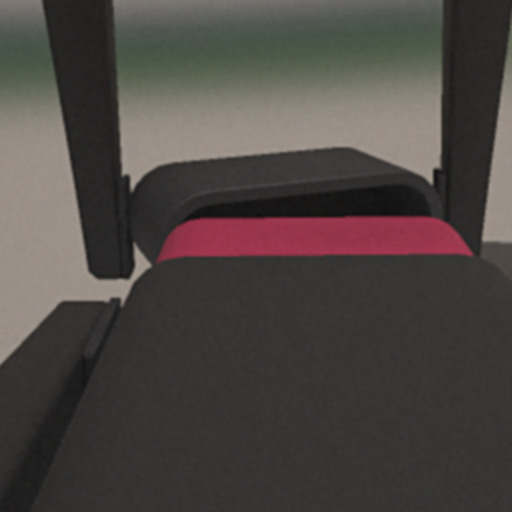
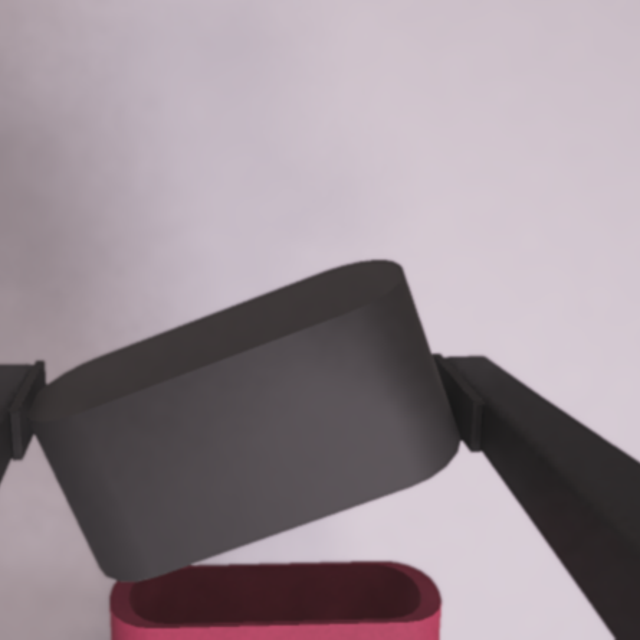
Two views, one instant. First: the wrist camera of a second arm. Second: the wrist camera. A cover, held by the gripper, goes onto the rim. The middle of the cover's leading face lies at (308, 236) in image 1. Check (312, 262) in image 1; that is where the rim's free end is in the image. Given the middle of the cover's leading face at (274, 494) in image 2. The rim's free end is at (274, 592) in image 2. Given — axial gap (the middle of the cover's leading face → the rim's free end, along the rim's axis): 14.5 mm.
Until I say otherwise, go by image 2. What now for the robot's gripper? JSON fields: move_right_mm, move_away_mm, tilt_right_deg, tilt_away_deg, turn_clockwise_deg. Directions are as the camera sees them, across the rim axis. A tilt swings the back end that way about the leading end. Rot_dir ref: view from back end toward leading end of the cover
{"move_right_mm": 0.0, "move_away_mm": -0.2, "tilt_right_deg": 20, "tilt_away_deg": 3, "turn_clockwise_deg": -1}
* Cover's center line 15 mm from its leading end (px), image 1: (275, 214)
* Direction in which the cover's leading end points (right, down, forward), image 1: [0.34, 0.21, -0.92]
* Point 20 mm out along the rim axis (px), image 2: (275, 455)
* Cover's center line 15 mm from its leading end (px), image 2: (233, 394)
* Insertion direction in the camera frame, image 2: [0.02, 0.97, 0.24]
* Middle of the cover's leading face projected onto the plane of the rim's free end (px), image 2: (274, 591)
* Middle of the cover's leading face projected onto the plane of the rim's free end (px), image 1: (312, 263)
